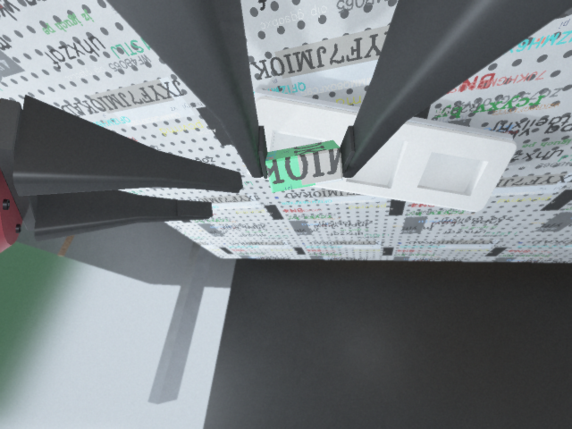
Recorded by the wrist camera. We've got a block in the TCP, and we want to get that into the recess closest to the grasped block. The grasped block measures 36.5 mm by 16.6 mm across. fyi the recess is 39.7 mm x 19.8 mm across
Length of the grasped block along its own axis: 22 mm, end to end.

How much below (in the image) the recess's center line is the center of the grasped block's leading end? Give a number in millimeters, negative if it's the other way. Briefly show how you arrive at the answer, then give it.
Leading end at (302, 160), recess at (296, 149)
Gap along the axis ≈ 68.4 mm
Pushed straight in, it lands at (297, 139)
Its miss has a component of 9.5 px toward the top of the picture
Scale that way ≈ 1.25 px/mm
Offset = 9.5 / 1.25 = 7.6 mm
Answer: -7.6
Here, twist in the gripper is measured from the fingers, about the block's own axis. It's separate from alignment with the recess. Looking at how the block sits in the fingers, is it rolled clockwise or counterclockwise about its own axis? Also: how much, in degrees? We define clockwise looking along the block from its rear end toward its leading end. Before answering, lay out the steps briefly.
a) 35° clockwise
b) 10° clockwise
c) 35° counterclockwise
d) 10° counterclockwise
Across its leading end, its midline runs from (272, 165) to (332, 154)
Square in the fingers, that would run from (271, 160) to (332, 160)
So it's rolled about 10° counterclockwise
Answer: d
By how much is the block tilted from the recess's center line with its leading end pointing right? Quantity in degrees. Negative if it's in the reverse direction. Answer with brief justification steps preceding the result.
Leading end at (302, 160)
20 mm back along its center line: (304, 170)
If it were straight, that would be at (304, 170)
The difference has a component of 0.1 px right
At about 2.01 px/mm, that's 0.1 / 2.01 = 0.0 mm
Its rear end leans asin(0.0 / 20) = 0° that way
Answer: 0
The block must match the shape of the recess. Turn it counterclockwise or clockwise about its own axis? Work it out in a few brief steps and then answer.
Across its leading end, its midline runs from (272, 165) to (332, 154)
Matched to the recess, that would run from (272, 155) to (331, 165)
So it's rolled about 20° counterclockwise
Answer: Clockwise
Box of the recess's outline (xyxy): [271, 132, 322, 164]
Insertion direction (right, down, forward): [0.00, -0.44, 0.90]
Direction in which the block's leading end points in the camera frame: [0.00, -0.44, 0.90]
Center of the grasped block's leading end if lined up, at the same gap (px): (300, 173)
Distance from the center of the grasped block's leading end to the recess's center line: 7.6 mm
